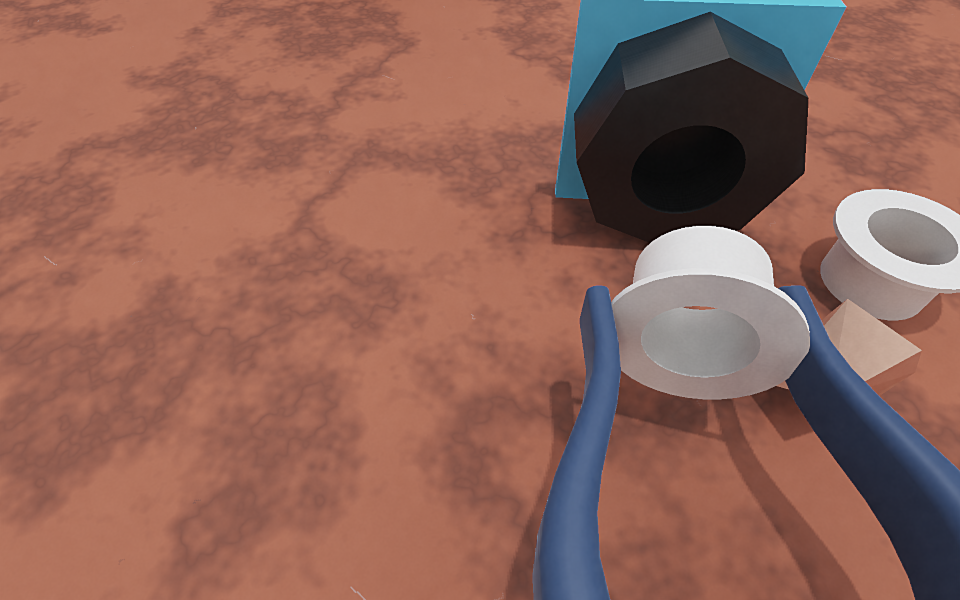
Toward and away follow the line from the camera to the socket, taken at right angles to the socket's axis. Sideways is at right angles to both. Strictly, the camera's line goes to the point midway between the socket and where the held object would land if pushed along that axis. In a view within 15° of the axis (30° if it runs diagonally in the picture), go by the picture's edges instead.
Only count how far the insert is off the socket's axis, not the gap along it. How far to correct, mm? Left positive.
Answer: -3.2 mm
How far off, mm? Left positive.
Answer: 3.2 mm
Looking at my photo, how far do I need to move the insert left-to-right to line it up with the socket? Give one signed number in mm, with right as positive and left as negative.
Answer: +3.2 mm
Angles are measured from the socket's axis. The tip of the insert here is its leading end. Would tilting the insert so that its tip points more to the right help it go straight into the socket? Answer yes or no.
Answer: no
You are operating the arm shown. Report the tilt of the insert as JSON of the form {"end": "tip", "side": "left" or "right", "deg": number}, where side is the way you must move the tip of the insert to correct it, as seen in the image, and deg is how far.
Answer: {"end": "tip", "side": "left", "deg": 10}
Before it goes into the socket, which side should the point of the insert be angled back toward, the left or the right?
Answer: It should be angled back toward the left.
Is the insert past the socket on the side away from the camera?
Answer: No
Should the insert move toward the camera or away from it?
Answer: away
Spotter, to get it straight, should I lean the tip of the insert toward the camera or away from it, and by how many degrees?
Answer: Toward the camera, 8°
